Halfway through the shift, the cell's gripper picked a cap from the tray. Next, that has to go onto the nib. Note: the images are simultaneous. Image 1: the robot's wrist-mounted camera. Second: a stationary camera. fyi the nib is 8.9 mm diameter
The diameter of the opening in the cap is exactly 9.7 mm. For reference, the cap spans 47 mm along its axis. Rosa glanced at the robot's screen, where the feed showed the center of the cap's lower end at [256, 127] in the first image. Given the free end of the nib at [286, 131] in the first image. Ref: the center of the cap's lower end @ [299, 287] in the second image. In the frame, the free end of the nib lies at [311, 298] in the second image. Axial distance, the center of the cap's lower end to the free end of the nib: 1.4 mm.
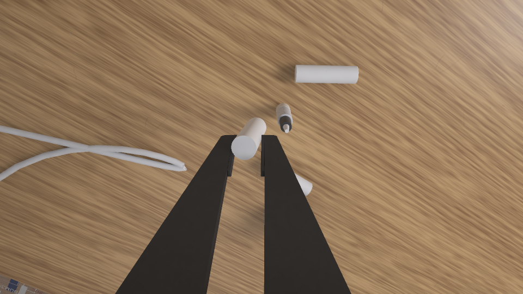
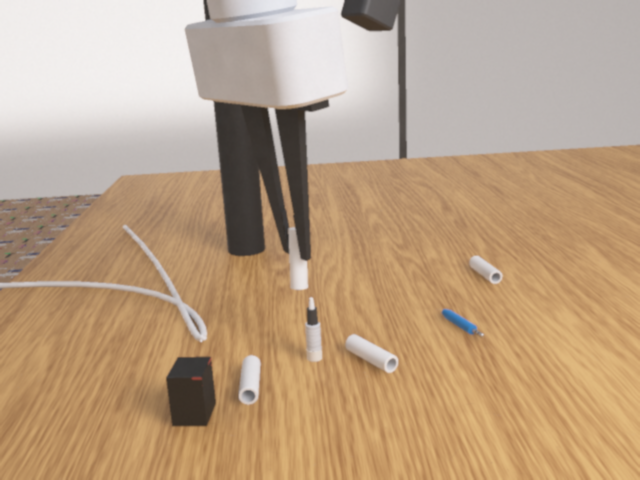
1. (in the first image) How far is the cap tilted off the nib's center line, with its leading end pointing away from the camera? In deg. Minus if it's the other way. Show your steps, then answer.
Leading end at [256, 127]
30 mm back along its center line: [249, 139]
If it were straight, that would be at [255, 144]
The difference has a component of 5.5 px nearer to the camera
At about 1.6 px/mm, that's 5.5 / 1.6 = 3.4 mm
Its back end leans asin(3.4 / 30) = 7° that way, so its leading end points further from the camera
Answer: +7
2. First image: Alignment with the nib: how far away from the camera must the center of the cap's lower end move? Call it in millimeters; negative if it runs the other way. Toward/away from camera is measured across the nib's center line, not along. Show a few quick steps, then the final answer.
The first image: leading end at [256, 127], nib at [286, 131]
The second image: leading end at [299, 287], nib at [311, 298]
Let g be the gap along the axis, d the offset away from the first image's camera, and s the offset to the right in the first image
s ≈ -20.4 mm
In the first image it looks -6.5 mm out along the axis: 0.36 g + 0.92 d + 0.13 s = -6.5
In the second image it looks 8.6 mm out along the axis: 0.92 g - 0.24 d - 0.3 s = 8.6
Solving: g = 1.5 mm, d = -4.8 mm
Answer: +4.8
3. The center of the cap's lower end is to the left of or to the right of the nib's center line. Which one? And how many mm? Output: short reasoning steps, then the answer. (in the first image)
Leading end at [256, 127], nib at [286, 131]
Gap along the axis ≈ 1.4 mm
Pushed straight on, it lands at [256, 126]
Its miss has a component of 30.1 px to the left
Scale that way ≈ 1.47 px/mm
Offset = 30.1 / 1.47 = 20.5 mm
Answer: left, 20.5 mm
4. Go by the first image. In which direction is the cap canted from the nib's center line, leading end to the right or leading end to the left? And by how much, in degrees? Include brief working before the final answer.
Leading end at [256, 127]
30 mm back along its center line: [249, 139]
If it were straight, that would be at [255, 144]
The difference has a component of 5.5 px to the left
At about 1.72 px/mm, that's 5.5 / 1.72 = 3.2 mm
Its back end leans asin(3.2 / 30) = 6° that way, so its leading end points to the right
Answer: right, 6°
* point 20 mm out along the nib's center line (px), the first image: [289, 142]
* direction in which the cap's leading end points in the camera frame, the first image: [0.11, -0.29, 0.95]
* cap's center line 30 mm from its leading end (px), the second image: [298, 250]
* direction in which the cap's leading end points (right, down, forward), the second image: [0.03, 0.99, 0.15]
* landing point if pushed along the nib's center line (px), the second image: [299, 289]
